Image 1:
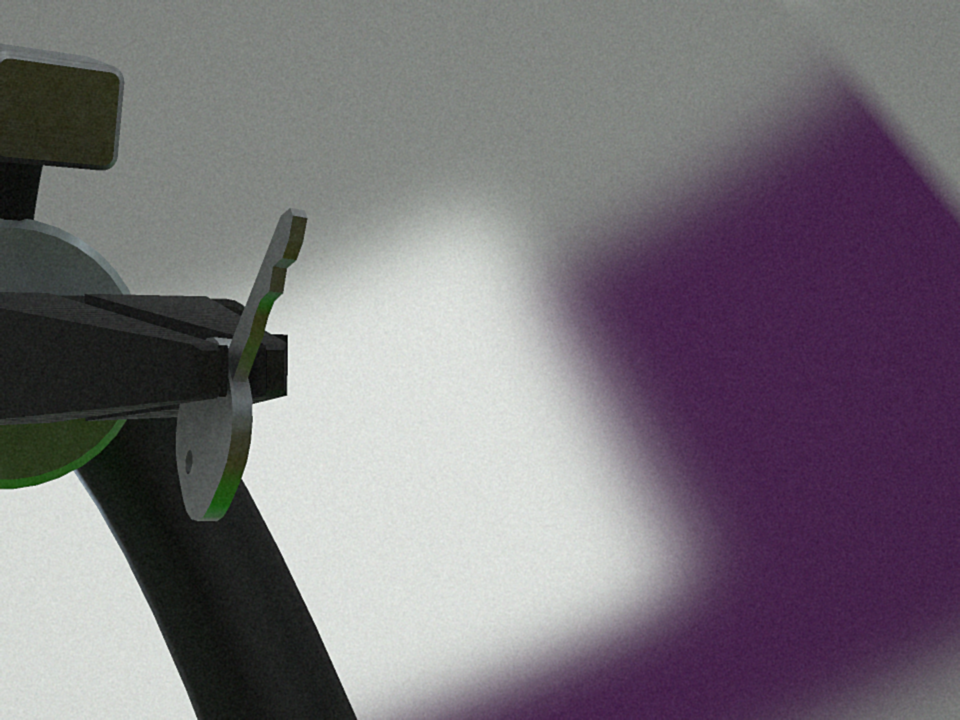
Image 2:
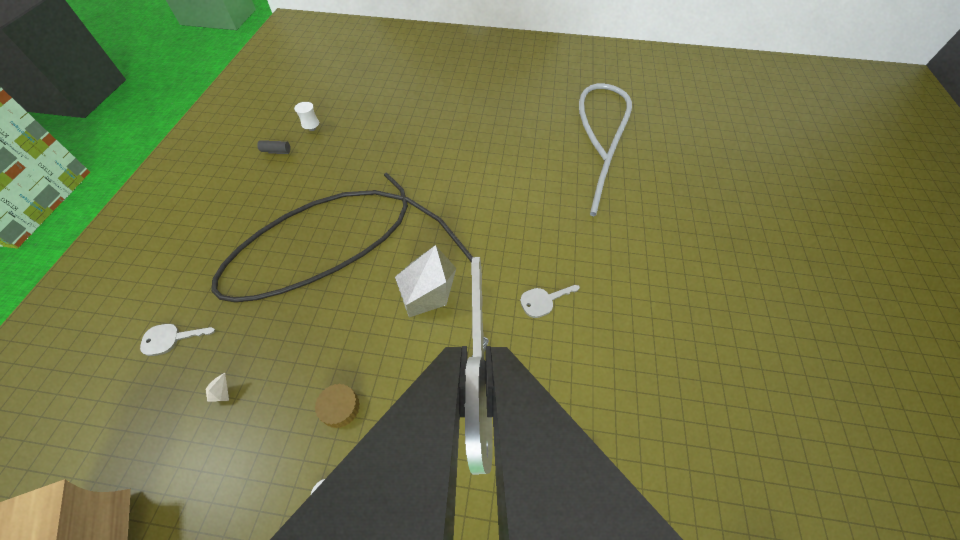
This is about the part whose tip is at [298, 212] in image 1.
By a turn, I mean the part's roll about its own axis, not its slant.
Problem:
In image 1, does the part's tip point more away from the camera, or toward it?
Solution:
Toward
